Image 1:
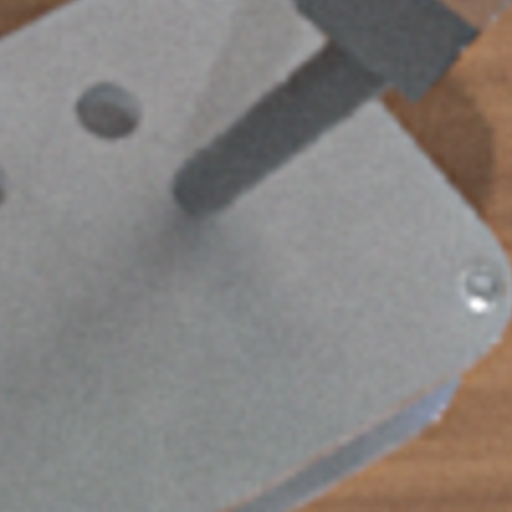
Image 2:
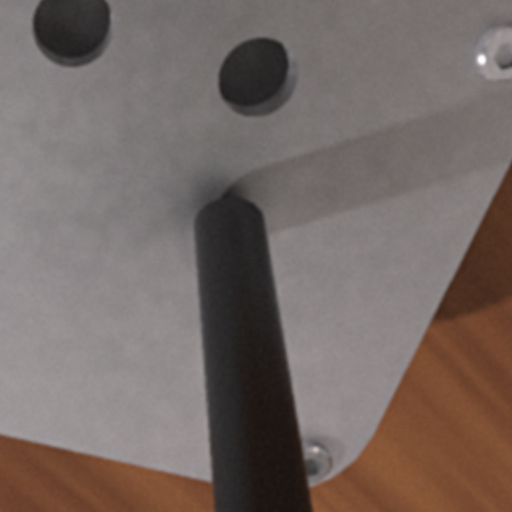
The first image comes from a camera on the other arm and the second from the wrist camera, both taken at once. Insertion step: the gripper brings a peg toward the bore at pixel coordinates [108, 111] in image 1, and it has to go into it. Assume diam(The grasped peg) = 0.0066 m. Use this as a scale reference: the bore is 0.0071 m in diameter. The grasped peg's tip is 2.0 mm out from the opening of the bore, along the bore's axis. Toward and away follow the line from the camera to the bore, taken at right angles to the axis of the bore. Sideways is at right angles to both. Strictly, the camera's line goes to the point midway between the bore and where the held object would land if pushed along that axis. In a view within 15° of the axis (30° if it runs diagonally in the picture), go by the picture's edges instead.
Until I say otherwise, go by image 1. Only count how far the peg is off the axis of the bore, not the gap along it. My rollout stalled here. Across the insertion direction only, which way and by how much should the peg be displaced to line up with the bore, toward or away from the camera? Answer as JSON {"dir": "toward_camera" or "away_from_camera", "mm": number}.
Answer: {"dir": "away_from_camera", "mm": 6}

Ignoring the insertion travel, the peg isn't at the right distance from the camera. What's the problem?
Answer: It's too close to the camera.

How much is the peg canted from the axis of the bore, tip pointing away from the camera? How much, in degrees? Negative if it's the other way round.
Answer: 9.4

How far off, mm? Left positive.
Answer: -12 mm

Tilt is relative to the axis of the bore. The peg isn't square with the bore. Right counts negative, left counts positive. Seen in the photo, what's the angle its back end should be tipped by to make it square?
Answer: 12.3°

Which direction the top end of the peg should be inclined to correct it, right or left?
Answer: It should be inclined to the left.
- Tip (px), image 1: (202, 187)
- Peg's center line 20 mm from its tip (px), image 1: (280, 125)
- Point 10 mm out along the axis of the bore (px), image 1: (126, 57)
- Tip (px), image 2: (229, 226)
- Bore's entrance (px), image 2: (258, 78)
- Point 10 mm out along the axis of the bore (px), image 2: (282, 107)
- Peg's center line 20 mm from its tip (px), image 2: (247, 378)
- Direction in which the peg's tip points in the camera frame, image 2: [0.07, -0.66, 0.75]
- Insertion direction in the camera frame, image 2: [0.00, -0.45, 0.89]
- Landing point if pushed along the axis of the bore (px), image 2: (225, 218)
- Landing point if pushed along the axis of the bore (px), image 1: (197, 197)

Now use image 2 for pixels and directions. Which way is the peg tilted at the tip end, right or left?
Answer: Right

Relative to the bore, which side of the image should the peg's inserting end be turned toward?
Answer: Left
